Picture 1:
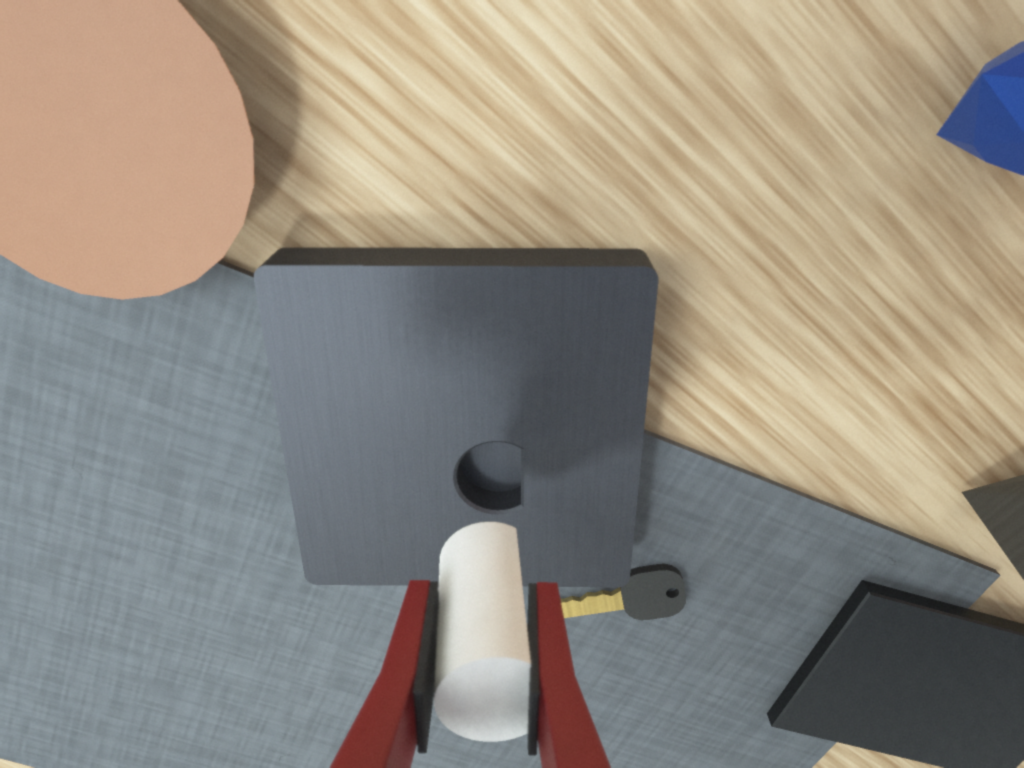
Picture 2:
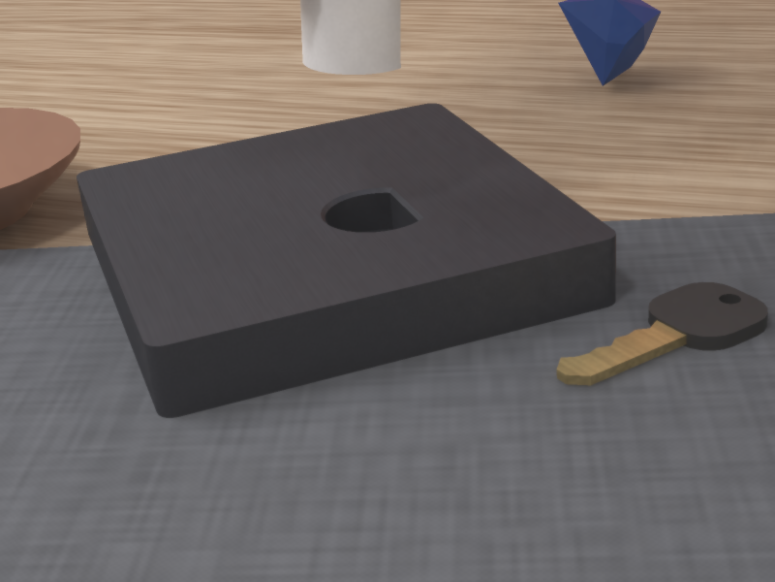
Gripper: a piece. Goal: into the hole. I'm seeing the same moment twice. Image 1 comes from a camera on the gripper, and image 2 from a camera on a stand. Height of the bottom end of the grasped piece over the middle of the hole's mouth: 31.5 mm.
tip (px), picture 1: (488, 560)
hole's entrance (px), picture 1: (497, 478)
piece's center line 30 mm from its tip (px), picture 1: (493, 672)
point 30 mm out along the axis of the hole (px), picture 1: (493, 556)
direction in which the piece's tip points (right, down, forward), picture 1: [-0.06, -0.45, 0.89]
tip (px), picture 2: (356, 60)
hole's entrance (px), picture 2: (376, 209)
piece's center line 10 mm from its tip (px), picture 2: (355, 8)
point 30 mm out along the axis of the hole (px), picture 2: (363, 66)
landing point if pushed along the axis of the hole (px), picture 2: (370, 209)
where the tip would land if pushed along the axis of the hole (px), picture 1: (493, 478)
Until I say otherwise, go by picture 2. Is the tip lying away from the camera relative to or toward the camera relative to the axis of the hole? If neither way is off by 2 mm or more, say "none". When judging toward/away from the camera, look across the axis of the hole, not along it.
none
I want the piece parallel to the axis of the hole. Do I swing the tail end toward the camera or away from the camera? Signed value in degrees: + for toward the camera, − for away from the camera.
1
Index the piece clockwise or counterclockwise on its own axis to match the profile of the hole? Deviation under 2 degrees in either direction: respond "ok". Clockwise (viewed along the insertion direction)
ok
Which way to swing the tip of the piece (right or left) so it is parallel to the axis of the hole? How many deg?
right, 4 degrees
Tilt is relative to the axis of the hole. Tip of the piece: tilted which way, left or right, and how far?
4° to the left
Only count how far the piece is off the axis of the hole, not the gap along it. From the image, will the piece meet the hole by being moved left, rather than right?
No
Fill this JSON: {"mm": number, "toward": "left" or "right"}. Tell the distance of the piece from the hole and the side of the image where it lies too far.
{"mm": 1, "toward": "left"}
